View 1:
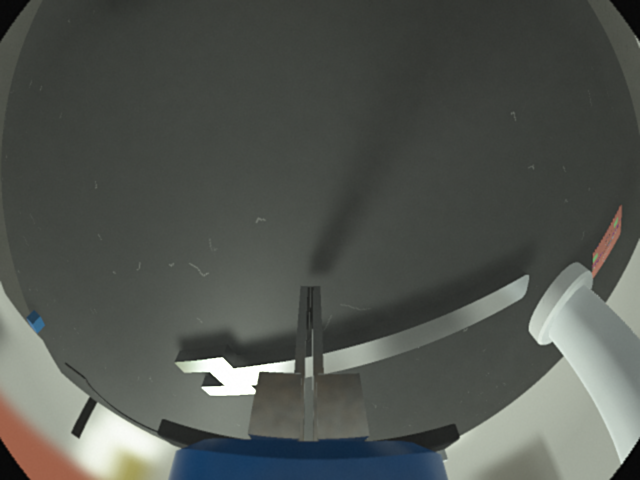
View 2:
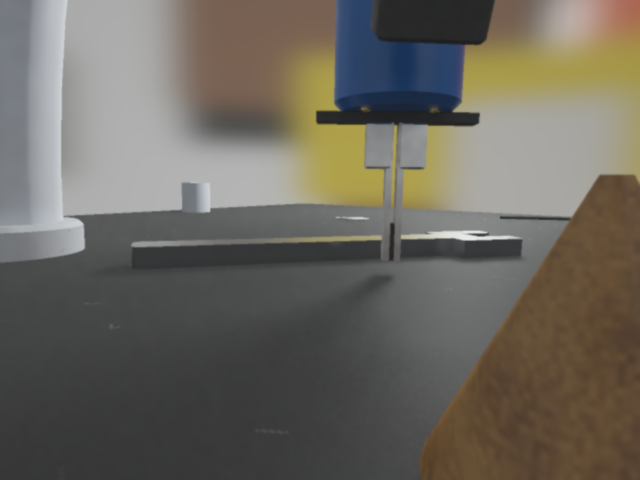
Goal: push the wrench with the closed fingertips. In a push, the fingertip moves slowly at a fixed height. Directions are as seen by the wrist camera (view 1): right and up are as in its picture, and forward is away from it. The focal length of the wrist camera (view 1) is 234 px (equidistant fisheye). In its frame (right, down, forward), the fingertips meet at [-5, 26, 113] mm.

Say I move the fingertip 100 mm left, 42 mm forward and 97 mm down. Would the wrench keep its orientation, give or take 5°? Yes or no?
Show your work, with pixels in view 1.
The push goes from [310, 293] to [197, 383].
In view 1, it goes mostly left.
The center of mass is at [333, 354].
The push's line passes above the center of mass.
Pushing left, above the center of mass, turns it counterclockwise.
Answer: No
